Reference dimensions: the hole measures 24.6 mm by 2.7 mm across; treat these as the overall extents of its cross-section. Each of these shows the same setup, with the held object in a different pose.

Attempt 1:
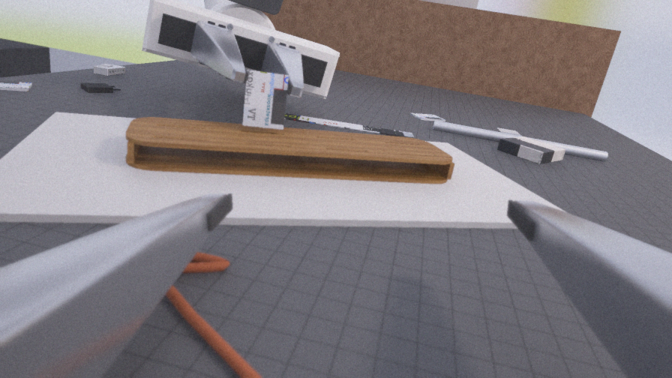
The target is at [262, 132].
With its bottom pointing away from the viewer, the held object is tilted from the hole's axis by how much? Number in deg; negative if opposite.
-9.7
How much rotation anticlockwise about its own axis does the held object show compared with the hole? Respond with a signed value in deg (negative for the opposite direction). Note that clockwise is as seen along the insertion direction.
-0.8
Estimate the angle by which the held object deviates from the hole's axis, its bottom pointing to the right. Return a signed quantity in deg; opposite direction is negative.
0.3
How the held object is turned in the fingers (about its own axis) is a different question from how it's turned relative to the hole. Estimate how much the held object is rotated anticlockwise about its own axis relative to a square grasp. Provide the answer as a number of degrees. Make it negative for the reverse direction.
-2.3
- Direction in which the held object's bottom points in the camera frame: [-0.12, 0.97, 0.19]

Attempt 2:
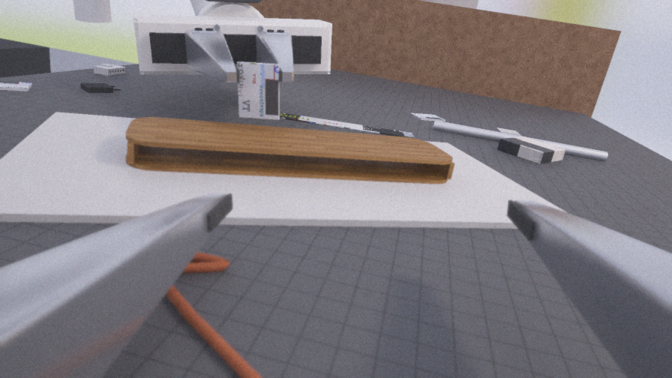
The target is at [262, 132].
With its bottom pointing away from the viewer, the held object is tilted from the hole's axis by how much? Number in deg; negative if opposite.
2.0
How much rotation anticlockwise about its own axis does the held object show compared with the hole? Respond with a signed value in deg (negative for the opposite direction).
-22.1
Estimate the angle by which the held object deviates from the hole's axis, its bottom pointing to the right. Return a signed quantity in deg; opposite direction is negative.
6.4
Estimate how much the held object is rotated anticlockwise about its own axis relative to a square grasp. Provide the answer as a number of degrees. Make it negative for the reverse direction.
-22.1
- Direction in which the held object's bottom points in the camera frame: [-0.04, 0.92, 0.39]

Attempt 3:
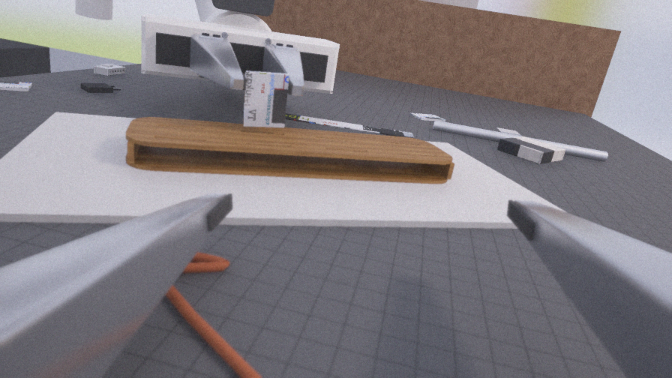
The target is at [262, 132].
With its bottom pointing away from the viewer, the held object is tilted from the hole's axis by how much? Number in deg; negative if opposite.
6.5
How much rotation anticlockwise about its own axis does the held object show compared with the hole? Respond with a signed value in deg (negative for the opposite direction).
0.0
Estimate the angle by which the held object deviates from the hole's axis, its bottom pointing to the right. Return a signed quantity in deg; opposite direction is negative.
1.4
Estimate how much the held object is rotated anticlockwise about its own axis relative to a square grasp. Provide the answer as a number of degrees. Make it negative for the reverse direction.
0.1
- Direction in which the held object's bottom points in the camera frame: [-0.14, 0.88, 0.45]

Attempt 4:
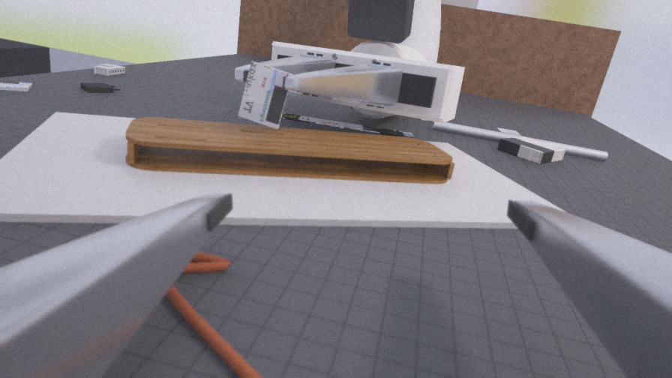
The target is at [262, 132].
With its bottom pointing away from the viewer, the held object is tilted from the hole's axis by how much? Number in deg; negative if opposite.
0.0
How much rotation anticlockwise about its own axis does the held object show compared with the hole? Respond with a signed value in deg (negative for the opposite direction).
-24.3
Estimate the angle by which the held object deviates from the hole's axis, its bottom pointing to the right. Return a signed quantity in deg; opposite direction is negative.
-8.9
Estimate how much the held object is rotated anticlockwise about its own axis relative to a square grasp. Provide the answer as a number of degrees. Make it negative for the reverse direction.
17.0
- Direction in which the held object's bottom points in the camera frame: [-0.30, 0.90, 0.31]

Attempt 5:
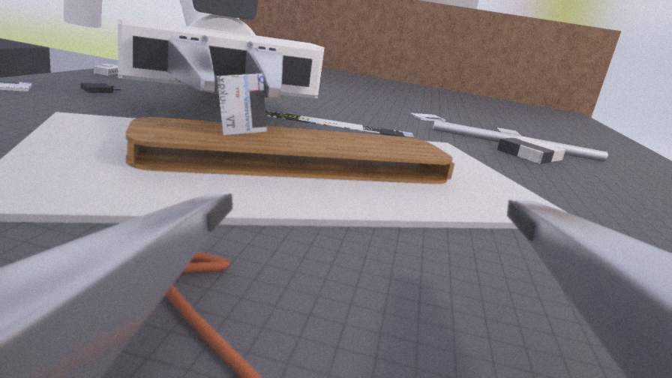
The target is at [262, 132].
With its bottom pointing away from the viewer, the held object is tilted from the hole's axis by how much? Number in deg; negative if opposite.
0.7
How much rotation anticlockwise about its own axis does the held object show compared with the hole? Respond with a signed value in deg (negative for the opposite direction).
0.0
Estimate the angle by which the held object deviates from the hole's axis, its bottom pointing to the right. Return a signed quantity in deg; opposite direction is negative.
9.5
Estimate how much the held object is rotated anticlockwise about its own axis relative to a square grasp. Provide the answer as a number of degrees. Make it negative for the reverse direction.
-0.1
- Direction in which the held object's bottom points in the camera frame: [0.01, 0.92, 0.38]

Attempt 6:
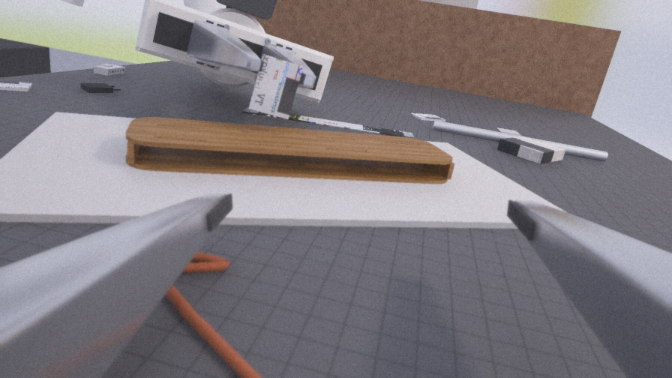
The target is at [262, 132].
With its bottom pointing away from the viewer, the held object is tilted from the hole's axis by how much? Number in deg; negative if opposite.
-4.7
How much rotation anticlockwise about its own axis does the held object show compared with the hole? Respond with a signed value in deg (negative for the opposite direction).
0.5
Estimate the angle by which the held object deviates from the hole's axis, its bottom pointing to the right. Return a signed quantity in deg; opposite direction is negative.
-9.6
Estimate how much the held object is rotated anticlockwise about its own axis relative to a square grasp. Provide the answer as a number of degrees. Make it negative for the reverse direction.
-3.9
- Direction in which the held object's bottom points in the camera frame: [-0.30, 0.92, 0.24]

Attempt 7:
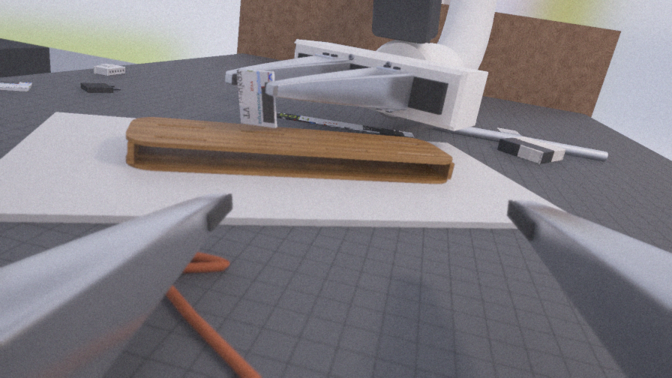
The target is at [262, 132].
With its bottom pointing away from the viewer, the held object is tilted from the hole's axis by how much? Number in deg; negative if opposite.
1.9
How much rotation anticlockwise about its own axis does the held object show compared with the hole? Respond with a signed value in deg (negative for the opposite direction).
-40.7
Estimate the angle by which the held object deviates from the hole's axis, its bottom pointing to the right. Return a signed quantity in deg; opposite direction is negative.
8.9
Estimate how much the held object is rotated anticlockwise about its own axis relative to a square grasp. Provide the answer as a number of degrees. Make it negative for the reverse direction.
10.9
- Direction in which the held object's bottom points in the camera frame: [0.00, 0.92, 0.40]
